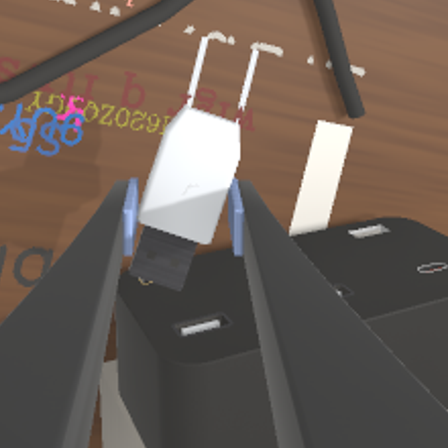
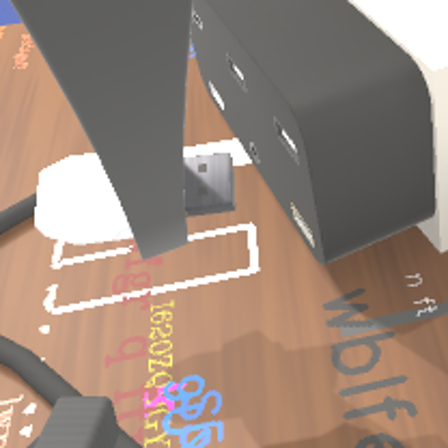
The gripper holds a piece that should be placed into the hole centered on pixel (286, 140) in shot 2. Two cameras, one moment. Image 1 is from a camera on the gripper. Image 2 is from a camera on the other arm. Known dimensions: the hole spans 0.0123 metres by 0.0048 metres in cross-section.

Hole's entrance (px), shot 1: (202, 324)
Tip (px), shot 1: (154, 280)
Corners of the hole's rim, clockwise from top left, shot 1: (174, 325), (221, 314), (230, 323), (182, 335)
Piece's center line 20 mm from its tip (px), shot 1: (184, 193)
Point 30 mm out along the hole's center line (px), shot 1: (200, 204)
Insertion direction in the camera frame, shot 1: [0.02, 0.99, 0.16]
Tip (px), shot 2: (232, 181)
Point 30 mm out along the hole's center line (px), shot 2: (158, 187)
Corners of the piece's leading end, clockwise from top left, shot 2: (230, 150), (233, 161), (235, 211), (231, 202)
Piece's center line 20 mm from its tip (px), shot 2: (134, 192)
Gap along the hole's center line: 17 mm
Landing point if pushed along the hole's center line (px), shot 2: (306, 153)
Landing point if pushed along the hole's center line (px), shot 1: (156, 349)
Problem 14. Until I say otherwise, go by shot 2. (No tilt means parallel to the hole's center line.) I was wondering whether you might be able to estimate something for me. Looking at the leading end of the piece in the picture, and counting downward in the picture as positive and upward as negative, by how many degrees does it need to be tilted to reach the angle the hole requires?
-14°
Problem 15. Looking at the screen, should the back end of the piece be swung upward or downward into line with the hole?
downward
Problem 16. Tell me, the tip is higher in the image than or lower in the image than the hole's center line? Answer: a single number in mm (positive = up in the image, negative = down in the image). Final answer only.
-4
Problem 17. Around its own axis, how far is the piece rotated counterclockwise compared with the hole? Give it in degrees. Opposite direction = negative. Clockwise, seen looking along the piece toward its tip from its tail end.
-22
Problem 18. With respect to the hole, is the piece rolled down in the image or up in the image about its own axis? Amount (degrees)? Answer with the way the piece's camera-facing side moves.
Down, 22°
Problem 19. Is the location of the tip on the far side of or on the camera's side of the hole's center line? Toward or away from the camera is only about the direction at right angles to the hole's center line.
Camera's side
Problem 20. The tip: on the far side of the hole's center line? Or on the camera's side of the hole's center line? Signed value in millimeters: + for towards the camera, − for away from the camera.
14
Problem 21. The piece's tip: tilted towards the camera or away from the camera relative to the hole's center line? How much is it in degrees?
Towards, 17°
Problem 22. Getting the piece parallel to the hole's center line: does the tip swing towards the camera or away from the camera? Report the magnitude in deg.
Away, 17°
